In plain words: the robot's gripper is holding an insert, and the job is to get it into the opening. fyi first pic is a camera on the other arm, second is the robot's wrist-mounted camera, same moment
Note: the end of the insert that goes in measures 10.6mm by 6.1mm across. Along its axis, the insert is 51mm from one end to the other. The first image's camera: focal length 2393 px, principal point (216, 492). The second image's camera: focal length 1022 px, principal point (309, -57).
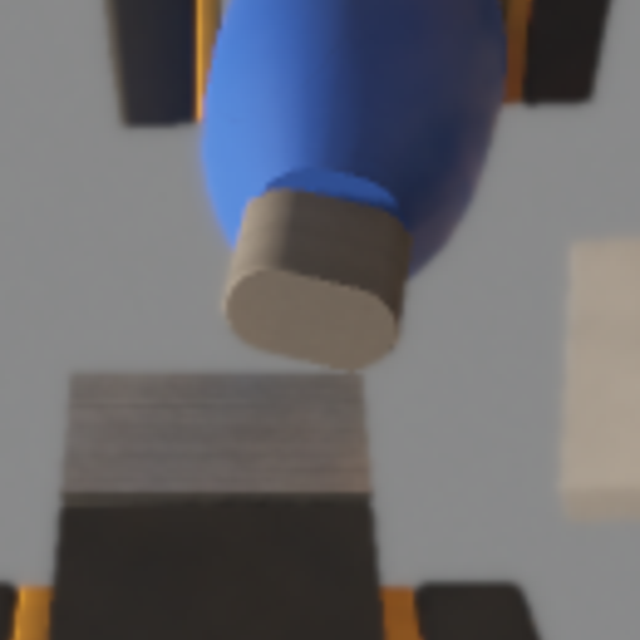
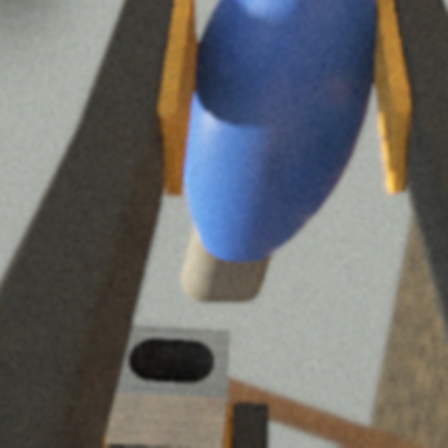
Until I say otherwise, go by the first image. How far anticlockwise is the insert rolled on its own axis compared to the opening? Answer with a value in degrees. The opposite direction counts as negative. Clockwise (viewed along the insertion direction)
11
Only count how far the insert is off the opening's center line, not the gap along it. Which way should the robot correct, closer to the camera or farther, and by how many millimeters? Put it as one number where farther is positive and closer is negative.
-1 mm
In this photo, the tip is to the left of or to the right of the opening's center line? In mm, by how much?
5 mm right
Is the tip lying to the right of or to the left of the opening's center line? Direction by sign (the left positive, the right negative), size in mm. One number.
-5
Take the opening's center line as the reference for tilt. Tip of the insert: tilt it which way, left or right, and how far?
8° to the right
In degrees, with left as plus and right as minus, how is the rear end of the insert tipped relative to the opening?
-8°
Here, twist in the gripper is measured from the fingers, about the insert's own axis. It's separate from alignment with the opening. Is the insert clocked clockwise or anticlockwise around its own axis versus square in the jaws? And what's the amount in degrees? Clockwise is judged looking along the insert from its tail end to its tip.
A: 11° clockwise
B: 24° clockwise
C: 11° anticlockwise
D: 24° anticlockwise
C
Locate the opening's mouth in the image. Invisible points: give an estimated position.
(216, 453)
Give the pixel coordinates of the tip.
(310, 320)
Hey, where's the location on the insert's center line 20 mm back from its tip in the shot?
(341, 158)
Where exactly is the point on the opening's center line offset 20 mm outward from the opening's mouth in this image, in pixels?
(216, 257)
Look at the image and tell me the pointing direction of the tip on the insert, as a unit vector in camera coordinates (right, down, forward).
[-0.13, 0.59, -0.80]
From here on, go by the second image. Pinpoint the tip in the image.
(220, 285)
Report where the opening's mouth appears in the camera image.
(171, 360)
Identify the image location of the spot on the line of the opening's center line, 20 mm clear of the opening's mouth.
(179, 252)
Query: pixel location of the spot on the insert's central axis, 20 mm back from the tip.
(255, 167)
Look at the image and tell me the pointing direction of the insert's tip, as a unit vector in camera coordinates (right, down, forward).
[-0.25, 0.85, 0.46]
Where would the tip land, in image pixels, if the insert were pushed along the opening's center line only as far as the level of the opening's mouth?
(213, 358)
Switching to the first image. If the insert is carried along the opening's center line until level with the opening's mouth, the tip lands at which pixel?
(318, 463)
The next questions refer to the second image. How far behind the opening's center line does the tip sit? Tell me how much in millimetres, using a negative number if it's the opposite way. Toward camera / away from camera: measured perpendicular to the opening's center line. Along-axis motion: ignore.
1
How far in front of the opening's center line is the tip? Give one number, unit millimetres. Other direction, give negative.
-1
